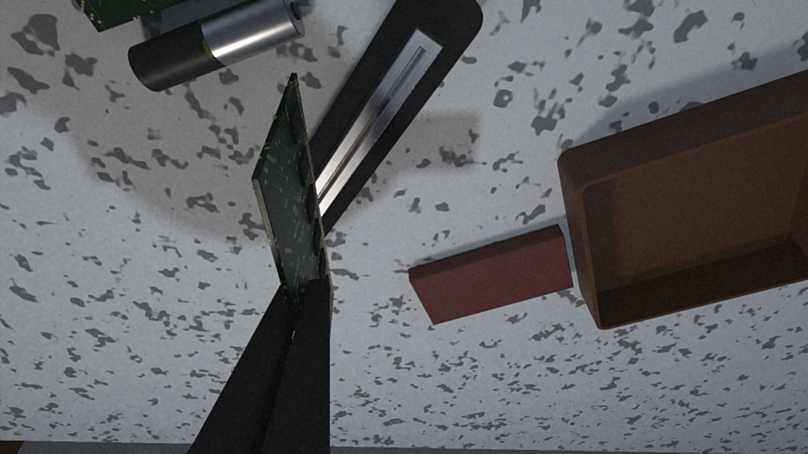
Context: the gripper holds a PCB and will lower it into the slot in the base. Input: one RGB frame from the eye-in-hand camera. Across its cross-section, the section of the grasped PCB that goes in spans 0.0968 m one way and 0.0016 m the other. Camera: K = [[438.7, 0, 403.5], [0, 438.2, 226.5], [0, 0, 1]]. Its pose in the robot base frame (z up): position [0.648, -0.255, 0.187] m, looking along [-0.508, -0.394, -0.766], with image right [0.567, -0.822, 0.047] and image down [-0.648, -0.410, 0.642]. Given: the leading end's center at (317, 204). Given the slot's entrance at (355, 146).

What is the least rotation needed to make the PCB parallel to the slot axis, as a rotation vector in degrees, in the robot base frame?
[0, 0, 0]
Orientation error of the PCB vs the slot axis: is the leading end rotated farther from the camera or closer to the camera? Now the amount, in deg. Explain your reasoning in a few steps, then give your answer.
If it were straight, the PCB would be seen about 38° from end-on
It's seen about 38° from end-on
Its tail end leans 38 - 38 = 0°
So: 0°
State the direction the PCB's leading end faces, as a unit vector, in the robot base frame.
[0.00, 0.01, -1.00]
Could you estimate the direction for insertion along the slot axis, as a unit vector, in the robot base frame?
[0.00, 0.00, -1.00]
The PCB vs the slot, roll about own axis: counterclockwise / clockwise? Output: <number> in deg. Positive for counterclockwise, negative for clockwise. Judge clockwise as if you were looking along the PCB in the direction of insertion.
+35
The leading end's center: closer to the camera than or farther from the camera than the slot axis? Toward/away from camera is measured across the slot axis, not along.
Farther
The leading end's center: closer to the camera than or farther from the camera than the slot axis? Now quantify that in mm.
Farther, 4.1 mm
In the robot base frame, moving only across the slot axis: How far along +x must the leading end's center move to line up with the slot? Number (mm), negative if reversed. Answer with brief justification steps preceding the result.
Move right ≈ 12.0 mm, along [0.39, -0.92, 0.00]
Move farther from the camera ≈ -4.1 mm, along [-0.92, -0.39, 0.00]
x: 12.0 × 0.39 + -4.1 × -0.92 = 8.5 mm
So: +8.5
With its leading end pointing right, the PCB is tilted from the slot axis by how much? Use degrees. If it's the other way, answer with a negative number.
0
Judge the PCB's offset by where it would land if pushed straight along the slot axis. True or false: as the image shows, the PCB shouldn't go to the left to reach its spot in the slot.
True
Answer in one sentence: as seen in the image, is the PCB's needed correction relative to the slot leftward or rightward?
Its needed correction is rightward.
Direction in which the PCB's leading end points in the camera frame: [-0.05, -0.64, 0.76]
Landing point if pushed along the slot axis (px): (326, 150)
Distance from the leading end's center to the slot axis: 12.7 mm
